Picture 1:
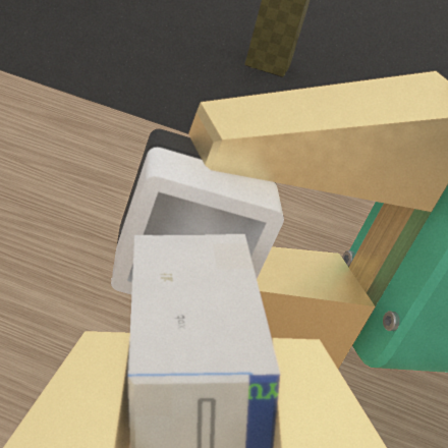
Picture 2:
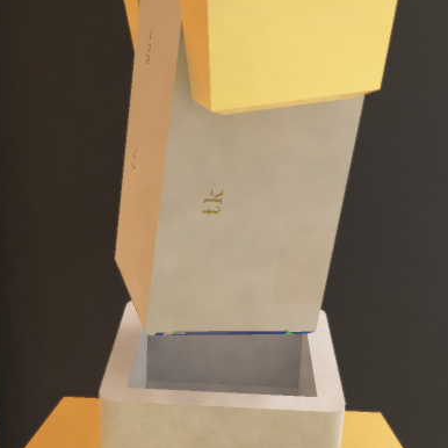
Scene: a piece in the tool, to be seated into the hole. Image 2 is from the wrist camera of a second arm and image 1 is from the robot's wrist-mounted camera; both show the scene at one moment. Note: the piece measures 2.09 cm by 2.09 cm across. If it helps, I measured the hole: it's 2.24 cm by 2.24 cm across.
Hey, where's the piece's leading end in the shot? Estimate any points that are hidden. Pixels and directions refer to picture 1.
(189, 280)
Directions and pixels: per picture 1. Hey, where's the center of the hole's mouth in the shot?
(194, 252)
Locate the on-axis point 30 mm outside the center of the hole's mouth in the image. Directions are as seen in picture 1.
(196, 351)
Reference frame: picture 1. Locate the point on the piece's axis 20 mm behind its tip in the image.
(194, 339)
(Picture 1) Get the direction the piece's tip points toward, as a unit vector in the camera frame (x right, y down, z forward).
[-0.02, -0.45, 0.89]
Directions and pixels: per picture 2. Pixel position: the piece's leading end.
(208, 298)
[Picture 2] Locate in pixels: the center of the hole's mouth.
(224, 348)
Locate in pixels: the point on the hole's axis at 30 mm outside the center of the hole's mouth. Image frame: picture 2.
(234, 118)
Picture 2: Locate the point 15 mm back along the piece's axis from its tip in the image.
(225, 186)
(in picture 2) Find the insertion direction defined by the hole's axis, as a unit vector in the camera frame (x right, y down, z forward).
[-0.03, 0.93, 0.37]
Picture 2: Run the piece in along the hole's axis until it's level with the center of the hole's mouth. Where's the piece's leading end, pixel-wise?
(206, 345)
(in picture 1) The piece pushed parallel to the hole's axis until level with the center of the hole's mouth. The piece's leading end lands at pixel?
(189, 260)
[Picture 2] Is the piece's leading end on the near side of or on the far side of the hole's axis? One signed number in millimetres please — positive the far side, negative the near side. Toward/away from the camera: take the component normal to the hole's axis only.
0
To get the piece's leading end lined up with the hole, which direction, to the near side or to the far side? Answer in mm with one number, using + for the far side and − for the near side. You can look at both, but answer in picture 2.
0
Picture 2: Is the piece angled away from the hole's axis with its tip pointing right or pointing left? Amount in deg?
Left, 5.7°
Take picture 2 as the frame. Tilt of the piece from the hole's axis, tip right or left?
Left
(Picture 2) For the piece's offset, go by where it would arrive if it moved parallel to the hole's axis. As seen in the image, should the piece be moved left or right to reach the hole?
Right
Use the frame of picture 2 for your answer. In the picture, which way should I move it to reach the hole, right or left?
right
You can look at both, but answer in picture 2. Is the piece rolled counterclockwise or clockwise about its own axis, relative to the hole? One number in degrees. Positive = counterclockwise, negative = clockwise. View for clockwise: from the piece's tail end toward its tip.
17.6
